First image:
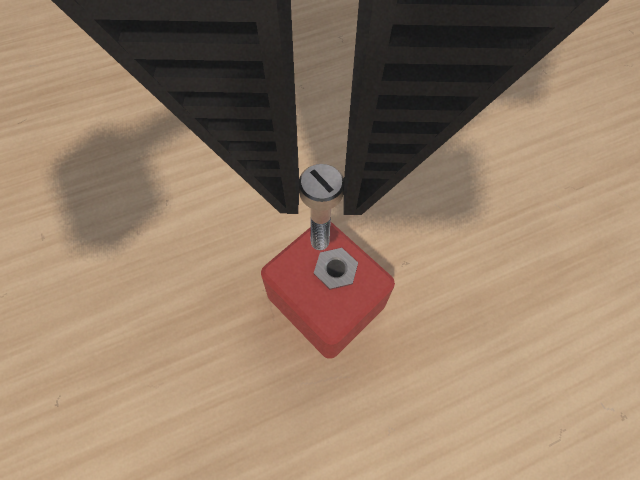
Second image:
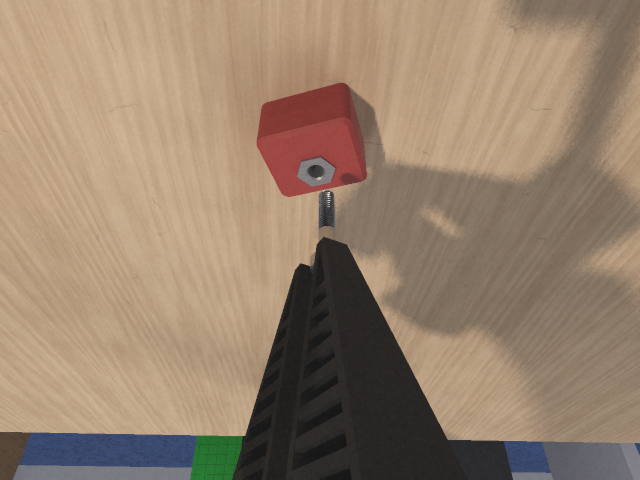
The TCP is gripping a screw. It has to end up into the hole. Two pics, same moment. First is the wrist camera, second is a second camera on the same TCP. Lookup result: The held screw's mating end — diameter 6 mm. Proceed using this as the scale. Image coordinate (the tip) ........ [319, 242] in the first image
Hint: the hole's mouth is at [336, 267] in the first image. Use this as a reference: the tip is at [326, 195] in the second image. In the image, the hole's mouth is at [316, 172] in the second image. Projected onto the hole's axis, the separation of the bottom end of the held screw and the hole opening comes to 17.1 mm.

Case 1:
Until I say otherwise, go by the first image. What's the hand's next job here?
Move the screw 0.006 m right and 0.001 m toward the camera. Then slide it straight in.
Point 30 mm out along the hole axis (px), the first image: [340, 227]
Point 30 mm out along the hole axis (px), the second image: [315, 229]
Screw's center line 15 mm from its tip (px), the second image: [326, 226]
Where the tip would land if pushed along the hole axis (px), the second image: [326, 164]
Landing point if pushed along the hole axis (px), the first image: [319, 263]
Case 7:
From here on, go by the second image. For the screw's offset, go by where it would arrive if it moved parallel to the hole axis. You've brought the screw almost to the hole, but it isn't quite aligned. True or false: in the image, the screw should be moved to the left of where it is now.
True
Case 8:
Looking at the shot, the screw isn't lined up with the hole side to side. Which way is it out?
Right
